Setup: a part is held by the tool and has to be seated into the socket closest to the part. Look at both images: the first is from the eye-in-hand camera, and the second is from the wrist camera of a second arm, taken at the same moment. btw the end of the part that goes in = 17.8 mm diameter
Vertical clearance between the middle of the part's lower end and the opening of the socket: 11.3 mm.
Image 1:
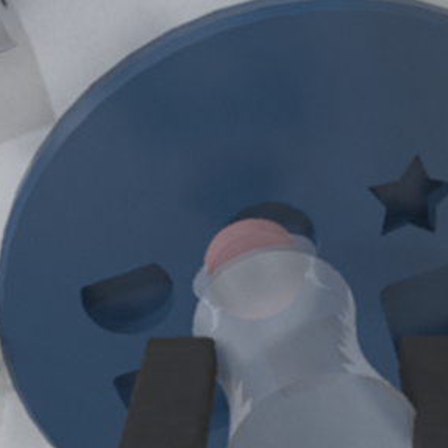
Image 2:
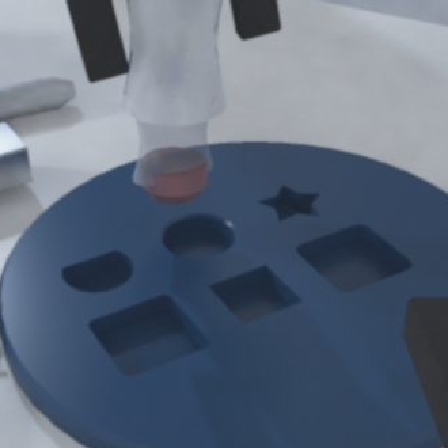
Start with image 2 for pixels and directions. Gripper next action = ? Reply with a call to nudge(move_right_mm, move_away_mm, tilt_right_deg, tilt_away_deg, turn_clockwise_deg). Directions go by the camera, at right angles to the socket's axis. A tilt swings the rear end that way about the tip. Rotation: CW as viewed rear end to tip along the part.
nudge(6.4, -4.4, -2, -3, 0)
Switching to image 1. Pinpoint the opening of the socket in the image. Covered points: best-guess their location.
(269, 248)
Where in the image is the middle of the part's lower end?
(248, 254)
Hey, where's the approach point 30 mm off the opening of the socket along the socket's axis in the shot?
(292, 331)
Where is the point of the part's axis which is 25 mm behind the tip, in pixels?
(273, 321)
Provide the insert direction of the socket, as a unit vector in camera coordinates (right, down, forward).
[-0.16, -0.58, 0.80]
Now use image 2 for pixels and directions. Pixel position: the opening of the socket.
(198, 235)
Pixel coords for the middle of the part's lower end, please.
(173, 192)
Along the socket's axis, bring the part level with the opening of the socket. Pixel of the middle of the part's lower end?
(174, 226)
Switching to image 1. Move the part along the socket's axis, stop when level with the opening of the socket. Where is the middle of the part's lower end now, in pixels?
(241, 225)
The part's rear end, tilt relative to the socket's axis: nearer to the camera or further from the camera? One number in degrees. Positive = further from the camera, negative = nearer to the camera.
-2
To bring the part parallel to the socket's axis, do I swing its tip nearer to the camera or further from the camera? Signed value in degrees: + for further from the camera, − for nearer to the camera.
-2
